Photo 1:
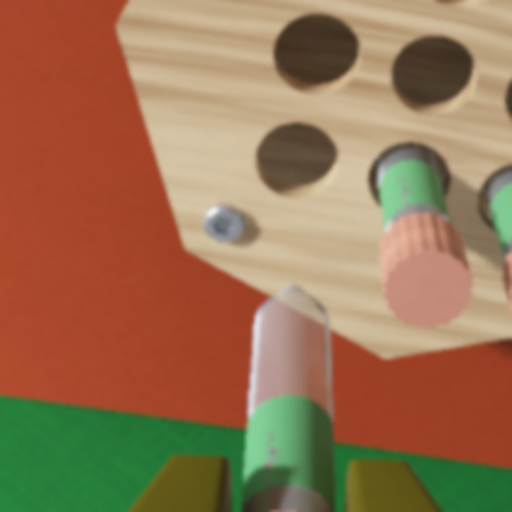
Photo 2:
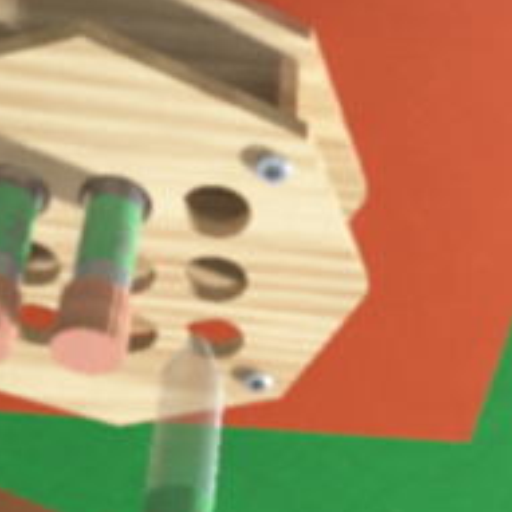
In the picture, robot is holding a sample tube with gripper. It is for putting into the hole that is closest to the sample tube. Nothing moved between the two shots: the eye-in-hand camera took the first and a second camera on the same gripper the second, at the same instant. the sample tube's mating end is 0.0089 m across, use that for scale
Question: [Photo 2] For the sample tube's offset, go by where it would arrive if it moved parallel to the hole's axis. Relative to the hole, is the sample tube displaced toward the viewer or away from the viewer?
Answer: Toward the viewer

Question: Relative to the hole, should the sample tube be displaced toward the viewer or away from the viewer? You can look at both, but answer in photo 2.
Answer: Away from the viewer

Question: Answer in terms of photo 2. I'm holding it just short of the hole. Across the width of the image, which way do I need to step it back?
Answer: To the right.

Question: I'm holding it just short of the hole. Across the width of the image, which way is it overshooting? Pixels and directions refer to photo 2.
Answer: To the left.

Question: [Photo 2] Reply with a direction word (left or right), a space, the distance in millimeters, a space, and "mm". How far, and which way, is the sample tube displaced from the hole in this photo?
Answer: left 0.8 mm
